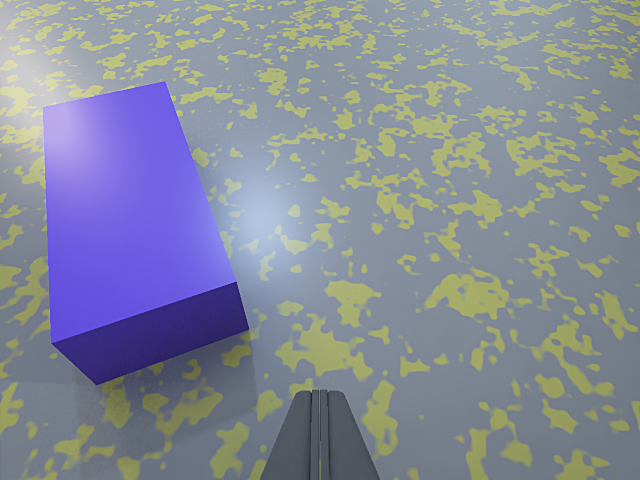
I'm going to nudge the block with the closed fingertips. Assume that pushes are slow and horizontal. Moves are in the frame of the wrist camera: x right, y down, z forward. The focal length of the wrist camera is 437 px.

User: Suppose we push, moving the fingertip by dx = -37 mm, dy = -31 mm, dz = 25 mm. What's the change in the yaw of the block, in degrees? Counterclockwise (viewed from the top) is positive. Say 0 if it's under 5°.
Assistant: 0
